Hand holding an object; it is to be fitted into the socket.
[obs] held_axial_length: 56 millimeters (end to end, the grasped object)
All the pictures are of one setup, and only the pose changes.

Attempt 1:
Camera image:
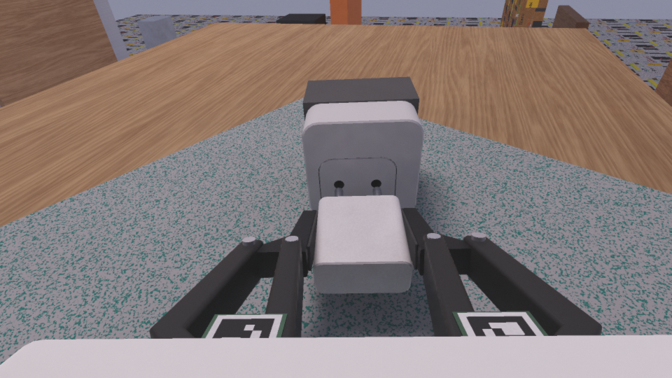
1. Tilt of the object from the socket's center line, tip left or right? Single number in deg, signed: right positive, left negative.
0
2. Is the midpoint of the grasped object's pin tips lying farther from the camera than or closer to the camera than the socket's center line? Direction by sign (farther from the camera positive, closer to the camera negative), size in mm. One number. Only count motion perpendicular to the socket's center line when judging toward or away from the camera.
0.0
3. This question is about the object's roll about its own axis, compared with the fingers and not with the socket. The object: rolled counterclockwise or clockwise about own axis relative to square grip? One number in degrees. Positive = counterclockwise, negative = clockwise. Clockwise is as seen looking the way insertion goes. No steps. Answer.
0
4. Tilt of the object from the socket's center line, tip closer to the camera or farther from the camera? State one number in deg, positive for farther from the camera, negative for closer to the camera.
0
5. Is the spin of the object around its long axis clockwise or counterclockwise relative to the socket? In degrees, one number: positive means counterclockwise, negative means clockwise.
0
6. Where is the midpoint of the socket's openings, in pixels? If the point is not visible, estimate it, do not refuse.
[357, 184]
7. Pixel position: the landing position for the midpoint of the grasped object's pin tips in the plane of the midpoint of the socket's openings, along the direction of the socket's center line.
[357, 184]
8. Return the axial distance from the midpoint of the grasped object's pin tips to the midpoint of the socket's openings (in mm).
5.0 mm

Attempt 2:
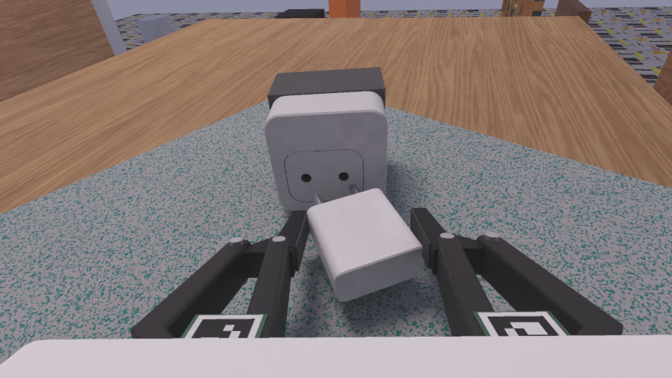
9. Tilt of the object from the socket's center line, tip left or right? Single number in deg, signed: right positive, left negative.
-20
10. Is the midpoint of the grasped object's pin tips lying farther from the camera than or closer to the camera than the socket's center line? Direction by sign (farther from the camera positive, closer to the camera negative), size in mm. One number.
4.3
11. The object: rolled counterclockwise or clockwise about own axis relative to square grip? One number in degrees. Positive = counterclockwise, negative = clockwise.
3
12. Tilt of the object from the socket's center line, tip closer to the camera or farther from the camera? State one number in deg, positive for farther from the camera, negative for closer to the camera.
2
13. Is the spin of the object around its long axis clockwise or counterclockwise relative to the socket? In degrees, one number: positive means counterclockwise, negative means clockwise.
1
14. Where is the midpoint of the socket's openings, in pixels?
[324, 177]
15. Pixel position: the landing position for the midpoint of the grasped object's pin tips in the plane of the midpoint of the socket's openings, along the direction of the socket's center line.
[334, 184]
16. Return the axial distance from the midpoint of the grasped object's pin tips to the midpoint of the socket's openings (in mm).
5.9 mm
